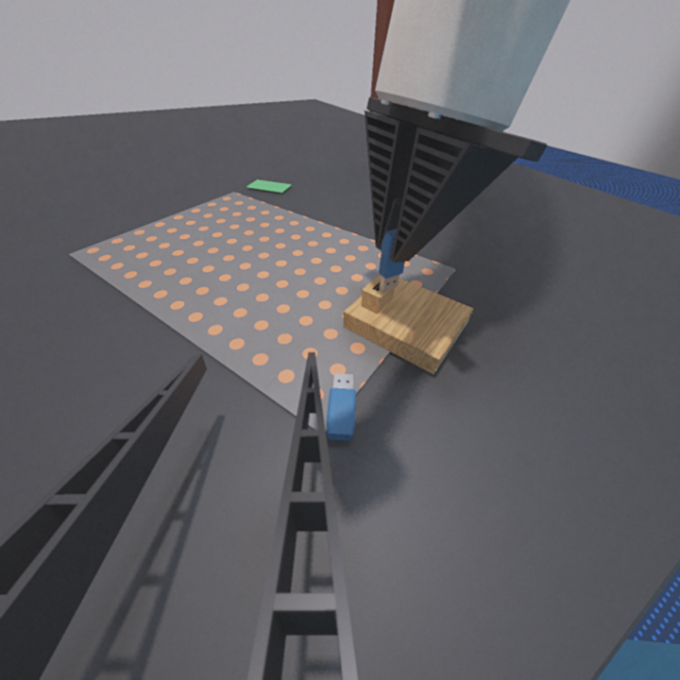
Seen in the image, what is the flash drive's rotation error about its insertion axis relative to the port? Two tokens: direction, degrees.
clockwise 24.6

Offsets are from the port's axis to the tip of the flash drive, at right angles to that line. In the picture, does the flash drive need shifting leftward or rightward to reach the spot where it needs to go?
It needs shifting leftward.

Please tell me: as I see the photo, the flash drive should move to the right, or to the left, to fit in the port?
To the left

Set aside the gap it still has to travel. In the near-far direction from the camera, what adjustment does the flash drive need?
Move it farther from the camera.

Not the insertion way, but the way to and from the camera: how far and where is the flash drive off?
2.6 mm too close to the camera

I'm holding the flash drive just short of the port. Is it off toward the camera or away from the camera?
It's off toward the camera.
